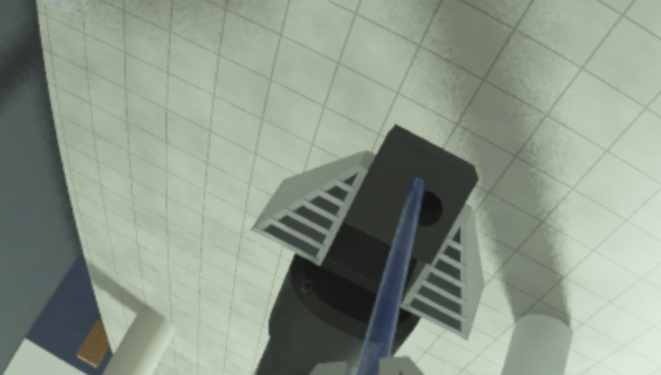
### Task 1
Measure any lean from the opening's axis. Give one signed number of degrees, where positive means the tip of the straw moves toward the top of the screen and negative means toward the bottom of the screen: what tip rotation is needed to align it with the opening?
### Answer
-5
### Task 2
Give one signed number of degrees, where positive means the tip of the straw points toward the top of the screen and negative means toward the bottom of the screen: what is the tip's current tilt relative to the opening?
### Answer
5
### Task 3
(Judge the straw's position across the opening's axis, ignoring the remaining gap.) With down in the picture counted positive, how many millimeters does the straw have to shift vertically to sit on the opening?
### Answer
11 mm
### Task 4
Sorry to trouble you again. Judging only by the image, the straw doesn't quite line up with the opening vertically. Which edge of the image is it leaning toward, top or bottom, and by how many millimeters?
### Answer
Top, 11 mm
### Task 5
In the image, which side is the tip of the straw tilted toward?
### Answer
Right
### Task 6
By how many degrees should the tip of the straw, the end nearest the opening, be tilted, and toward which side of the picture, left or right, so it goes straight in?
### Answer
2° to the left
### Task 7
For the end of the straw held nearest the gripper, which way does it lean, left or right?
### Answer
left
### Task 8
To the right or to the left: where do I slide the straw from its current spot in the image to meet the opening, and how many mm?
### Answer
To the right, 1 mm
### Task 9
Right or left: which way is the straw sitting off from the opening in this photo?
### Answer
left
